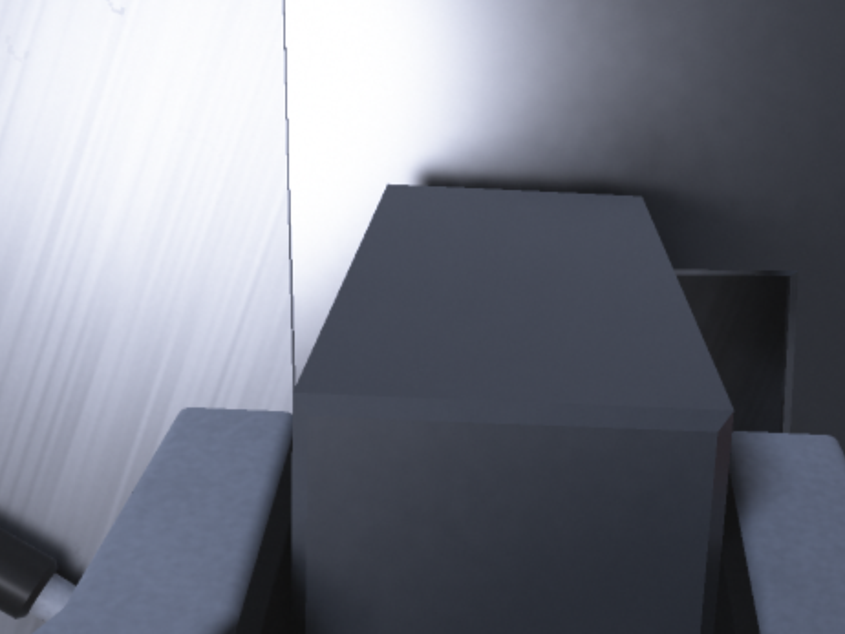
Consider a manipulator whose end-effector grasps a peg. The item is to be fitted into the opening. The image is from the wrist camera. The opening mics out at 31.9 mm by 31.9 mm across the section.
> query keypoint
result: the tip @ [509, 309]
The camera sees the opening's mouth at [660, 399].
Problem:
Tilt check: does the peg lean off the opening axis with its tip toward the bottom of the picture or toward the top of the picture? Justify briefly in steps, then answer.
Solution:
Tip at [509, 309]
50 mm back along its center line: [507, 467]
If it were straight, that would be at [502, 444]
The difference has a component of 23.2 px toward the bottom of the picture
At about 11.11 px/mm, that's 23.2 / 11.11 = 2.1 mm
Its rear end leans asin(2.1 / 50) = 2° that way, so its tip points toward the top of the picture
Final answer: Up

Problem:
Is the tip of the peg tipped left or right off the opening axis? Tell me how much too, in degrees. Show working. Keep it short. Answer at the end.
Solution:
Tip at [509, 309]
50 mm back along its center line: [507, 467]
If it were straight, that would be at [502, 444]
The difference has a component of 4.9 px right
At about 11.71 px/mm, that's 4.9 / 11.71 = 0.4 mm
Its rear end leans asin(0.4 / 50) = 0° that way
Final answer: 0 degrees

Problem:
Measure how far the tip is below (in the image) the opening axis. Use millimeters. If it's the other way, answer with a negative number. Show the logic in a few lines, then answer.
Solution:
Tip at [509, 309], opening at [660, 399]
Gap along the axis ≈ 8.1 mm
Pushed straight in, it lands at [510, 294]
Its miss has a component of 105.7 px toward the top of the picture
Scale that way ≈ 7.71 px/mm
Offset = 105.7 / 7.71 = 13.7 mm
Final answer: -13.7

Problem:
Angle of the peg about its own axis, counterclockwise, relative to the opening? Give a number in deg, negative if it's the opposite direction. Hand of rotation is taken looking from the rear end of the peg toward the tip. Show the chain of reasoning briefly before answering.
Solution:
Across its tip, its midline runs from [394, 304] to [622, 314]
Matched to the opening, that would run from [394, 309] to [623, 310]
So it's rolled about 2° clockwise
Final answer: -2

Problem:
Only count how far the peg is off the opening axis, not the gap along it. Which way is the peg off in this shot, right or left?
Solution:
It's off to the left.

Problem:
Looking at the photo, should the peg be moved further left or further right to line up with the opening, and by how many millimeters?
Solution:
Further right, 18.8 mm

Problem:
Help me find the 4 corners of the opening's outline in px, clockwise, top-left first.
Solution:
[535, 274], [791, 277], [779, 518], [532, 517]

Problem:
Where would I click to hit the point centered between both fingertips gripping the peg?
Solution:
[507, 514]

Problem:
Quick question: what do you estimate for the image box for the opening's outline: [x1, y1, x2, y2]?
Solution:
[532, 274, 791, 518]

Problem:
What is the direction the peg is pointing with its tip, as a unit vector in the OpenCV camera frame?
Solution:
[-0.05, -0.26, 0.96]

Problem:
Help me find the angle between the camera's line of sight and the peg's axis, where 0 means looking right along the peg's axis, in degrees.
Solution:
16

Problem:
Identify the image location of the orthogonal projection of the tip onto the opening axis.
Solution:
[666, 418]
